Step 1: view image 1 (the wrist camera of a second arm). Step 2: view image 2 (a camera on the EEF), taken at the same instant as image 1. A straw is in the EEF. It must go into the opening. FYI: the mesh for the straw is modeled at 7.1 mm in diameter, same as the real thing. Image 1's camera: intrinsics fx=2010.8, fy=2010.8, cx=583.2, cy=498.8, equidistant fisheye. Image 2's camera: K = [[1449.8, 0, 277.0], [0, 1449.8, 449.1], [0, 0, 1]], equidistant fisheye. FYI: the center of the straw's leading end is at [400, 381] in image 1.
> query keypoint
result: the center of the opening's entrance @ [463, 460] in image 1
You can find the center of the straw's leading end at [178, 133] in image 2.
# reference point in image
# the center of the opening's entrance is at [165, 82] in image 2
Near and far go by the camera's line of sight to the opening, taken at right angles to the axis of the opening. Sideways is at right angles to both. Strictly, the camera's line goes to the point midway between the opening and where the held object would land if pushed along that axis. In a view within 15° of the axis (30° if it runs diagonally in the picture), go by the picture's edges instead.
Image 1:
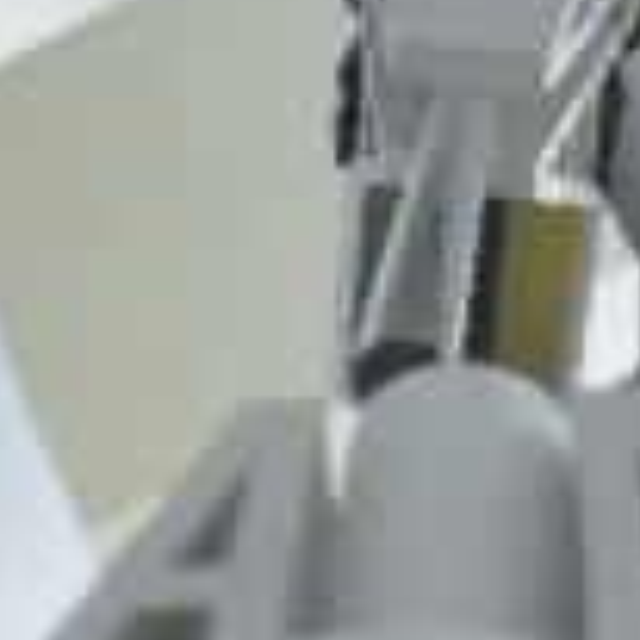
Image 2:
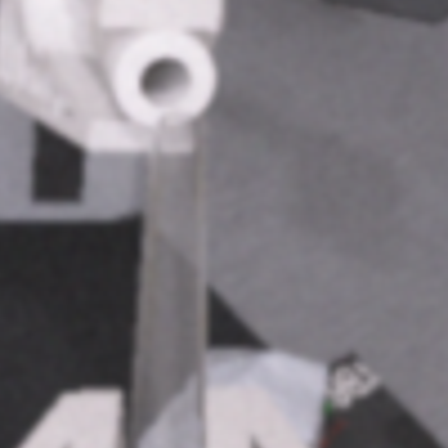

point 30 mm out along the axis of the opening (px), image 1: [480, 250]
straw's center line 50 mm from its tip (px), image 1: [442, 200]
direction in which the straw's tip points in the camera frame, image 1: [0.01, 0.38, -0.92]
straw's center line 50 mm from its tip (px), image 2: [173, 291]
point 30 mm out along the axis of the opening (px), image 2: [205, 157]
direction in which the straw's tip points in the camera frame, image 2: [-0.05, -0.53, 0.84]
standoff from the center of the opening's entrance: 9 mm
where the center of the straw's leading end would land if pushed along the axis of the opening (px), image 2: [167, 112]
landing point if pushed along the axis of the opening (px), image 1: [390, 452]
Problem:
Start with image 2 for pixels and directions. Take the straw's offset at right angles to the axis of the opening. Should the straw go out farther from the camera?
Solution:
No
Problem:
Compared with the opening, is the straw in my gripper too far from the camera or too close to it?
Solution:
It's too far from the camera.
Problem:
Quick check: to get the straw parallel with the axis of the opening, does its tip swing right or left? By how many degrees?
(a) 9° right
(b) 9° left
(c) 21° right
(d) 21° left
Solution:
b
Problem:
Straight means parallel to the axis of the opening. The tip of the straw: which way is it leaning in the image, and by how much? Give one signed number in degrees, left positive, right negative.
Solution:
-9°
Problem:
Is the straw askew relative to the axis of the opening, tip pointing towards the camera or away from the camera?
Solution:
away
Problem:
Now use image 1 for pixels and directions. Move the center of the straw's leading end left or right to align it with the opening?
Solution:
right
